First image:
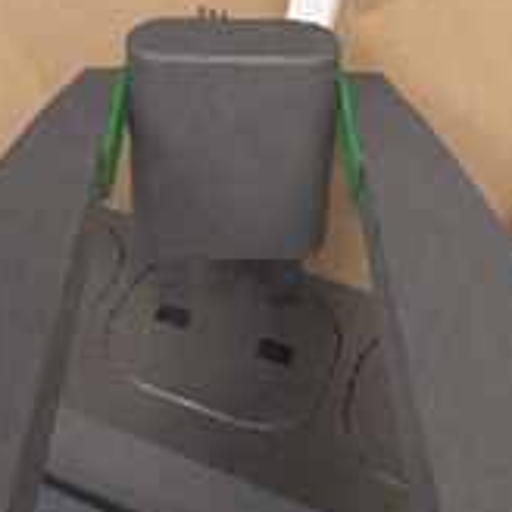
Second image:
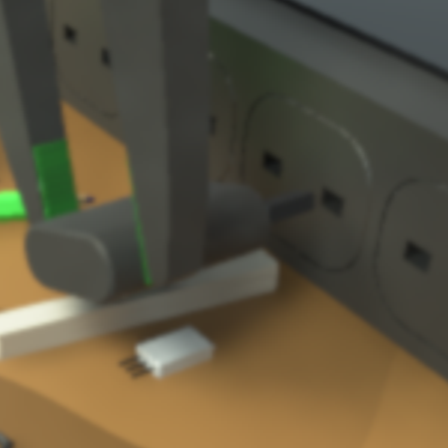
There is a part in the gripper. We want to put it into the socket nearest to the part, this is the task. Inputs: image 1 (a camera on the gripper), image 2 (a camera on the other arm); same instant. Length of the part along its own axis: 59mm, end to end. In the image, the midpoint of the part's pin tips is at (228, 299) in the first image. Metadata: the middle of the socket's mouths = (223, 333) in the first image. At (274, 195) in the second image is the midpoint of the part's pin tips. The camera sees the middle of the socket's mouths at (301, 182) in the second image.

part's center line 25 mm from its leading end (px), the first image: (230, 197)
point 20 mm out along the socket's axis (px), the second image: (233, 203)
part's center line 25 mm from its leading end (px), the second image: (190, 223)
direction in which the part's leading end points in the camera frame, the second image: [0.87, -0.31, 0.39]
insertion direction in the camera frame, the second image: [0.89, -0.29, 0.35]
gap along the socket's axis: 8 mm
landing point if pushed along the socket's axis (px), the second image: (300, 188)
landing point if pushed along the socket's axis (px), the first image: (226, 327)
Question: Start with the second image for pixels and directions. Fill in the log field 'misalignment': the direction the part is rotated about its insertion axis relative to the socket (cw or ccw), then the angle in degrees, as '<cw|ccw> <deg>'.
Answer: ccw 21
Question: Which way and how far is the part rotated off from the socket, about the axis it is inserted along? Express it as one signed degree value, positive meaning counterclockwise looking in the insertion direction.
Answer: +21°
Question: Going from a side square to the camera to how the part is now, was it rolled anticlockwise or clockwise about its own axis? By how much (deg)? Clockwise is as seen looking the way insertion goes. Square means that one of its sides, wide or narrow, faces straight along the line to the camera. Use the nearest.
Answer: 16 degrees clockwise
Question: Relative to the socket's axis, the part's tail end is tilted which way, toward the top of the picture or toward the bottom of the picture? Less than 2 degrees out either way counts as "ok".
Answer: ok
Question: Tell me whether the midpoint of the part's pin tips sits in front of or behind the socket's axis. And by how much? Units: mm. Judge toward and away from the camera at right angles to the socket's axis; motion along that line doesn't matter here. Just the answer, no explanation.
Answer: 1 mm behind
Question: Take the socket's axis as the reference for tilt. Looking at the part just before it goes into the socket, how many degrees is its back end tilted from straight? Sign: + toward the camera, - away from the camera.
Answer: +2°
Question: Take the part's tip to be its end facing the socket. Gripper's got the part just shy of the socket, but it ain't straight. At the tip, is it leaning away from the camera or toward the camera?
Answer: Away
